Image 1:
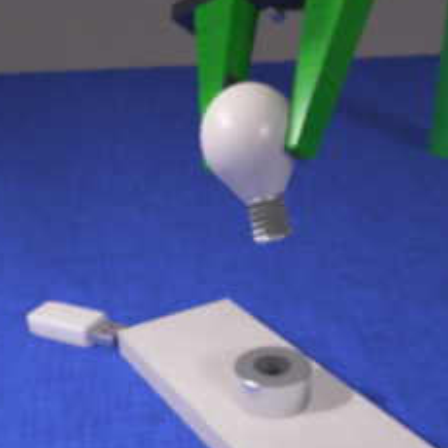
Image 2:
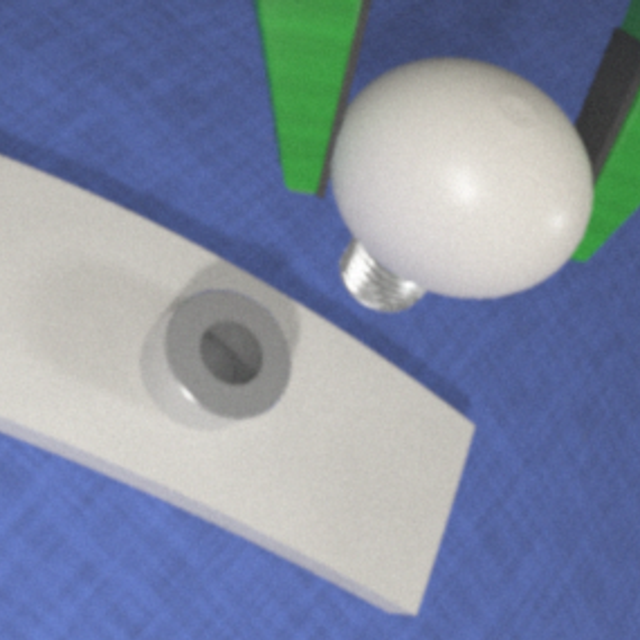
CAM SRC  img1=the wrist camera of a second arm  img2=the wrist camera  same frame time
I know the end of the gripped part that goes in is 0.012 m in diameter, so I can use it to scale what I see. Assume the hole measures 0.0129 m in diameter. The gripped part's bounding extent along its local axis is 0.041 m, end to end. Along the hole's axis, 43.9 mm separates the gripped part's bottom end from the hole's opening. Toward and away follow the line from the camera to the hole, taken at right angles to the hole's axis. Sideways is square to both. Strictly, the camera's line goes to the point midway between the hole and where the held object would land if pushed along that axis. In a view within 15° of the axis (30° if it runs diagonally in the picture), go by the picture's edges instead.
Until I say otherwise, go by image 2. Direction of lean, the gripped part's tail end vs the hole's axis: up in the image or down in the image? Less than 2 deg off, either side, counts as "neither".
Up
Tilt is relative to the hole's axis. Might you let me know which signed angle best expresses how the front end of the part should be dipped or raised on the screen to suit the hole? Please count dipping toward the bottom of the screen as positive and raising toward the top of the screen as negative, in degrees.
-13°
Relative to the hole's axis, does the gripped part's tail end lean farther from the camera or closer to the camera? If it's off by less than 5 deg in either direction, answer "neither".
Closer
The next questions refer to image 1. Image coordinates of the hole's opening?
x=272, y=365
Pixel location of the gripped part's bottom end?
x=274, y=237
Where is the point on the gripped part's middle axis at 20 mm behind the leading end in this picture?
x=257, y=166
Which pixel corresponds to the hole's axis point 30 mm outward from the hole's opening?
x=273, y=281
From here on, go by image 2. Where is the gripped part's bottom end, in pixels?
x=380, y=275
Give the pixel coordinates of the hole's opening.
x=232, y=352
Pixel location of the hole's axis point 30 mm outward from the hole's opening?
x=323, y=305
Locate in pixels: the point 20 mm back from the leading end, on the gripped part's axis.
x=434, y=209
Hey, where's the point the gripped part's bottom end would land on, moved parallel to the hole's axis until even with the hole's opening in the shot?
x=232, y=350
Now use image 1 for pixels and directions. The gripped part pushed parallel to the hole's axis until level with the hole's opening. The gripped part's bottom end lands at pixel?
x=273, y=364
